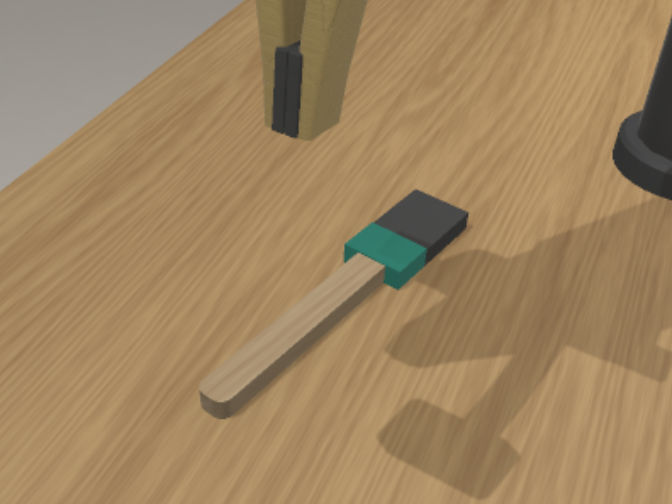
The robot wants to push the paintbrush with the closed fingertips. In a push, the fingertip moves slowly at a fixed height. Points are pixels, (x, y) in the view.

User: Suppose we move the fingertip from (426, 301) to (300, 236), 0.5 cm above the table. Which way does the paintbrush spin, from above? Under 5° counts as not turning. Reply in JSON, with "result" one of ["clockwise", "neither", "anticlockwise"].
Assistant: {"result": "anticlockwise"}
